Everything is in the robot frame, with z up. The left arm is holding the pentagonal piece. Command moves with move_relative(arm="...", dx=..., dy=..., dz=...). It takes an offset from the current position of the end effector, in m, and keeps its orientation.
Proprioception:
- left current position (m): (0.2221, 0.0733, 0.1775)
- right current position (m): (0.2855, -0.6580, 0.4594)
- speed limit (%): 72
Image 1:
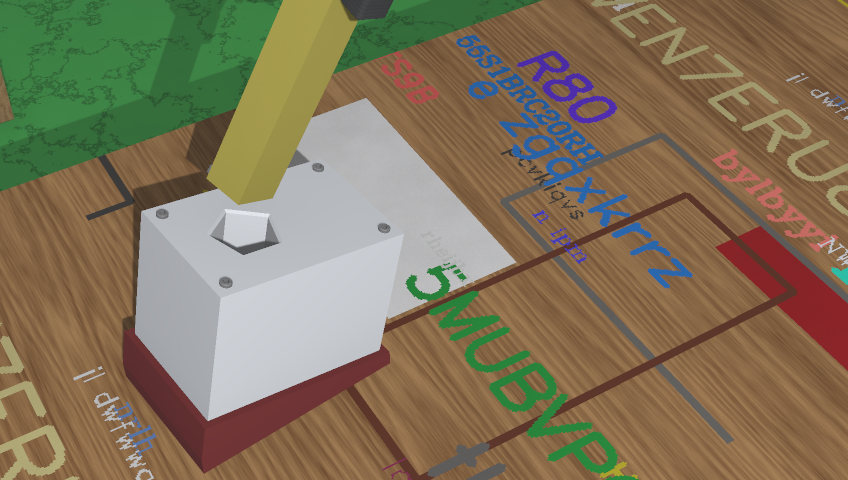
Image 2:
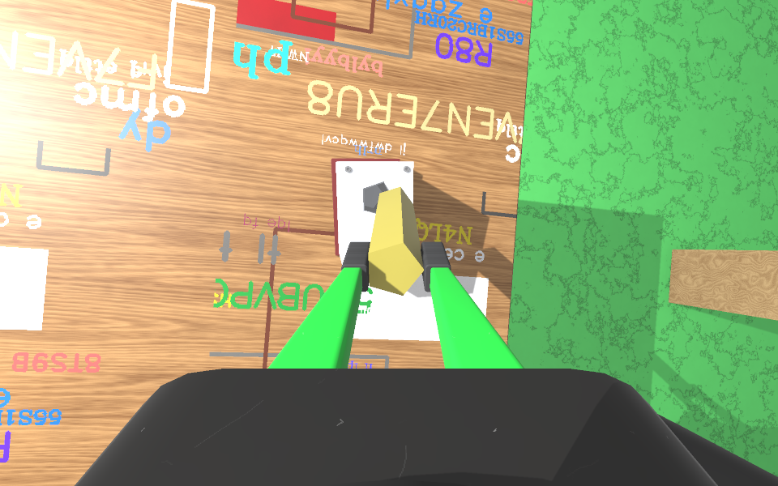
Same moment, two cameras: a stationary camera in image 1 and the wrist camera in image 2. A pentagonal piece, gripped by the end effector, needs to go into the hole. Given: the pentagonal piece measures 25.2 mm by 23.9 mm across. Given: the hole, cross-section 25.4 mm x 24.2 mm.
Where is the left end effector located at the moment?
(0.2221, 0.0733, 0.1775)

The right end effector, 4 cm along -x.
move_relative(arm="right", dx=-0.0400, dy=0.0000, dz=0.0000)
